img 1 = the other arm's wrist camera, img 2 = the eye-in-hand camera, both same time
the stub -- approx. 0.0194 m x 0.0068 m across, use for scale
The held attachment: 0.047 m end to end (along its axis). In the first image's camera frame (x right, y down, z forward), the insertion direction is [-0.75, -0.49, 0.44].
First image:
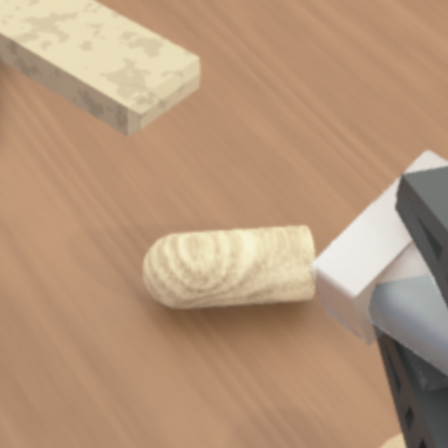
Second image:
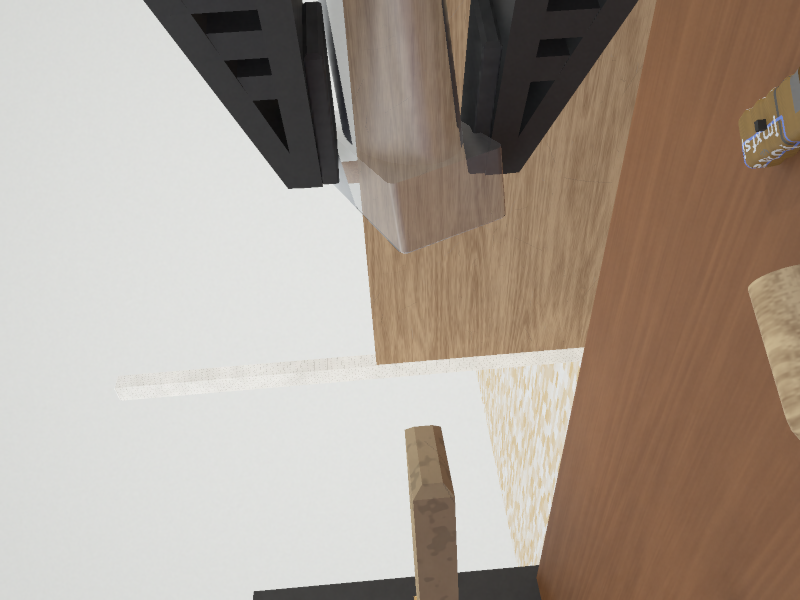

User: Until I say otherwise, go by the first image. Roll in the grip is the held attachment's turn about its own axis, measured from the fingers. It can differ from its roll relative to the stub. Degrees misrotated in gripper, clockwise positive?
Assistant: -20°
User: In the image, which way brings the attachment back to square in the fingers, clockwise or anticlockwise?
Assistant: clockwise
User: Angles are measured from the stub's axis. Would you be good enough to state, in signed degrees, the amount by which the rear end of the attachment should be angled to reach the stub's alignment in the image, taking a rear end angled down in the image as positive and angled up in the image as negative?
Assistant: -3°
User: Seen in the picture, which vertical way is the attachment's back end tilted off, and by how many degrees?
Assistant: Down, 3°
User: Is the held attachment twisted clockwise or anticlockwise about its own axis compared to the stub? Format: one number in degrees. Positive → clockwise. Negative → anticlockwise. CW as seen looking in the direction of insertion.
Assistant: -20
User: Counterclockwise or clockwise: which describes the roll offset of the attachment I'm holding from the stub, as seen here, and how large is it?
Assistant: Counterclockwise, 20°.
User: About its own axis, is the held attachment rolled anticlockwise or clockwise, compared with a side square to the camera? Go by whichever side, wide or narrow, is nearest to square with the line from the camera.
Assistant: Clockwise
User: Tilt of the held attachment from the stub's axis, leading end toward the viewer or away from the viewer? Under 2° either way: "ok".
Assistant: Away
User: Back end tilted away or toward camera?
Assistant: toward
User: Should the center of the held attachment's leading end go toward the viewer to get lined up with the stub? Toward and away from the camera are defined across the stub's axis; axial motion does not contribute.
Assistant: No
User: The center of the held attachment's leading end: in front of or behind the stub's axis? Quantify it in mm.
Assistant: In front, 3.1 mm
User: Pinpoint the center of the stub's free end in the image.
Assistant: [171, 100]
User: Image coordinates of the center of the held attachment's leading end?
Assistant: [376, 232]
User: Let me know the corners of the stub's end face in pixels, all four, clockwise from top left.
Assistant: [141, 114], [199, 72], [199, 87], [141, 129]
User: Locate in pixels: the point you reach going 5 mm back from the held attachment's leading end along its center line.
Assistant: [399, 248]
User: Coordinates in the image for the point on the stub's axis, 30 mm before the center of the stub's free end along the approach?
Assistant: [305, 176]
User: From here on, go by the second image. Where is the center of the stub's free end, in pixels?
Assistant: [427, 452]
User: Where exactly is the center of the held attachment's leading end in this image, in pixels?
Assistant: [409, 196]
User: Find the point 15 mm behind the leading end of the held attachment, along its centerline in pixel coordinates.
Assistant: [392, 89]
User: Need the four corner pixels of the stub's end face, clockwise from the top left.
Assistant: [413, 426], [432, 425], [442, 482], [422, 484]
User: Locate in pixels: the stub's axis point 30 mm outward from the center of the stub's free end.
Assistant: [418, 294]
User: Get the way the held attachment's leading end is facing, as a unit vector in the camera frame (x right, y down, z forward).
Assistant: [0.15, 0.80, 0.58]
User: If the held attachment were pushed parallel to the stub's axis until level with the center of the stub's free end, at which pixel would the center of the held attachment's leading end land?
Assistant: [425, 466]
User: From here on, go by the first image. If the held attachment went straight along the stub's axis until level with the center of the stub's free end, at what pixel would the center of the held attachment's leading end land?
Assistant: [157, 106]
